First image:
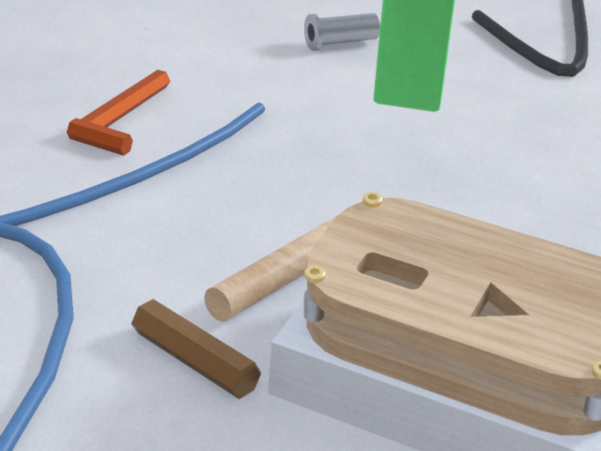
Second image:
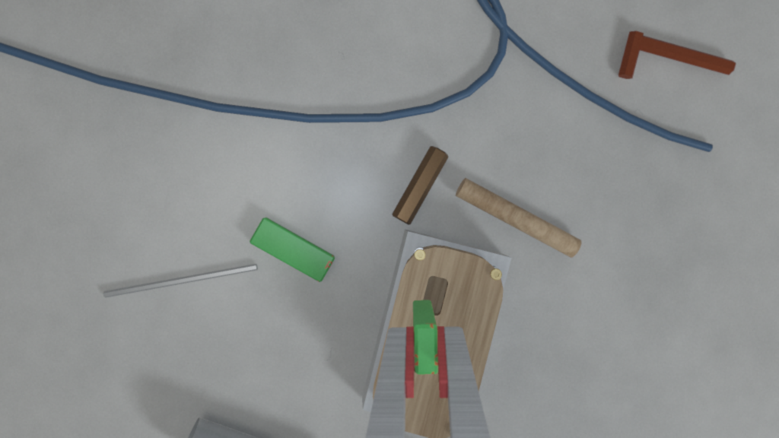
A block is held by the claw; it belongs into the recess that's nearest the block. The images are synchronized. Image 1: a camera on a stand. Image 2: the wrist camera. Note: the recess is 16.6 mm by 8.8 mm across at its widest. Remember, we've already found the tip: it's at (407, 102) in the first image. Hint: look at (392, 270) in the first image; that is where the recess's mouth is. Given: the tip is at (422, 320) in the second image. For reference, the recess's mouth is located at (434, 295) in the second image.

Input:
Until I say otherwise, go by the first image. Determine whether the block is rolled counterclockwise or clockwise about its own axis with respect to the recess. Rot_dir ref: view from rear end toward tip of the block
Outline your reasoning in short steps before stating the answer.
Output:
Across its tip, its midline runs from (378, 98) to (436, 106)
Matched to the recess, that would run from (380, 94) to (434, 110)
So it's rolled about 15° counterclockwise
Answer: counterclockwise

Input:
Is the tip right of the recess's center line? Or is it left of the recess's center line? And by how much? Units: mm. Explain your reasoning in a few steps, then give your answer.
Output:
Tip at (407, 102), recess at (392, 270)
Gap along the axis ≈ 51.2 mm
Pushed straight in, it lands at (393, 285)
Its miss has a component of 2.4 px right
Scale that way ≈ 4.18 px/mm
Offset = 2.4 / 4.18 = 0.6 mm
Answer: 0.6 mm right

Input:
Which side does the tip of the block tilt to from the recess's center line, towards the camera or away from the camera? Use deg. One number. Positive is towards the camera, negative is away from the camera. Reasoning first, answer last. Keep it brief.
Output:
Tip at (407, 102)
20 mm back along its center line: (417, 17)
If it were straight, that would be at (413, 18)
The difference has a component of 1.2 px away from the camera
At about 2.37 px/mm, that's 1.2 / 2.37 = 0.5 mm
Its rear end leans asin(0.5 / 20) = 1° that way, so its tip points towards the camera
Answer: 1

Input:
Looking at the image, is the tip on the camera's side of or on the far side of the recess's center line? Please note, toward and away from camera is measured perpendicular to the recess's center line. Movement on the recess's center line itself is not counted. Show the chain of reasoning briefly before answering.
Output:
Tip at (407, 102), recess at (392, 270)
Gap along the axis ≈ 51.2 mm
Pushed straight in, it lands at (393, 285)
Its miss has a component of 14.5 px towards the camera
Scale that way ≈ 2.69 px/mm
Offset = 14.5 / 2.69 = 5.4 mm
Answer: camera's side

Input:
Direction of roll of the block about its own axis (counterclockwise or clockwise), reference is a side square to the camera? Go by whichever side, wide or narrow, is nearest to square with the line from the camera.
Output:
clockwise

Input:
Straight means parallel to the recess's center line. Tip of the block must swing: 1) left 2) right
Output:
2

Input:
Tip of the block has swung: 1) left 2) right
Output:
1
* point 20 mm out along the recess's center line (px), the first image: (397, 204)
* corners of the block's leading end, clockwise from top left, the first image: (380, 93), (437, 101), (435, 112), (376, 103)
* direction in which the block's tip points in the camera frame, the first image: [-0.05, 0.80, 0.60]
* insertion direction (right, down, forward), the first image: [-0.01, 0.79, 0.61]
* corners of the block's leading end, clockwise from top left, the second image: (415, 302), (428, 302), (429, 337), (416, 337)
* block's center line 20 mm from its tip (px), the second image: (424, 333)
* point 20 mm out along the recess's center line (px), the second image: (435, 302)
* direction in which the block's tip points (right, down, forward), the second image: [0.03, -0.05, 1.00]
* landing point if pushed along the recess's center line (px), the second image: (422, 298)

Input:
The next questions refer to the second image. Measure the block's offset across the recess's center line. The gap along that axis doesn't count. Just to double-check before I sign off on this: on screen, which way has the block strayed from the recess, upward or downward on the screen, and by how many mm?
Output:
Downward, 1.2 mm

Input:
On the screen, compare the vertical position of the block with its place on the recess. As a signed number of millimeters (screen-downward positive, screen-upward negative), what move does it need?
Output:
-1.2 mm
